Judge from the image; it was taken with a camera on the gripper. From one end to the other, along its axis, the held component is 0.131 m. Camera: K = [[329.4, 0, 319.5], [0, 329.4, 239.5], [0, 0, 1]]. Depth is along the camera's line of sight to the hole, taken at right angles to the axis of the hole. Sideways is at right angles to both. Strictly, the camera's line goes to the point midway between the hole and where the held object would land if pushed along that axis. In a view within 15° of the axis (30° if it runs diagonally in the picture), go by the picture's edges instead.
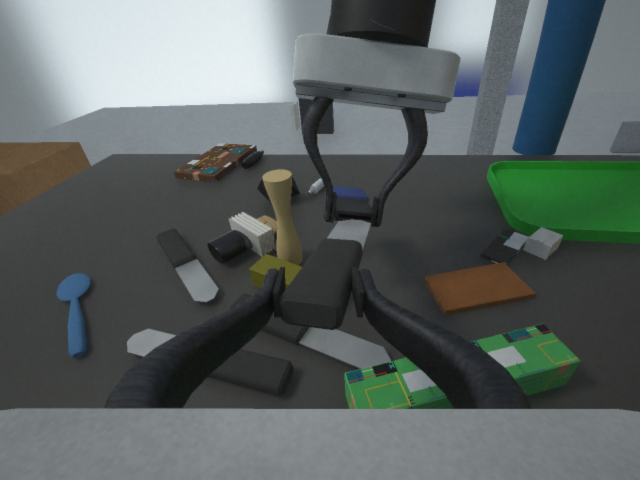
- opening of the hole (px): (355, 217)
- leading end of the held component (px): (355, 220)
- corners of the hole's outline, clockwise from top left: (339, 213), (371, 217), (371, 220), (338, 217)
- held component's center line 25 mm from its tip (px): (351, 229)
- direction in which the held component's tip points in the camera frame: [0.22, -0.29, 0.93]
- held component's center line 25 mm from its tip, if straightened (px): (360, 232)
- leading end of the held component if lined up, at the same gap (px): (355, 219)
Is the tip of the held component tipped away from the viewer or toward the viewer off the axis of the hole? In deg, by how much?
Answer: 9.2° away
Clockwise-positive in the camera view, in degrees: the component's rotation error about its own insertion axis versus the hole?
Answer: -6.2°
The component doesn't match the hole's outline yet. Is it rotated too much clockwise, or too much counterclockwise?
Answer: It's rotated too much counterclockwise.
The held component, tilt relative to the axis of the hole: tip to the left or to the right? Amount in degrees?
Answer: 11.2° right
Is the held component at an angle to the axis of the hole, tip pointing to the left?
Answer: no
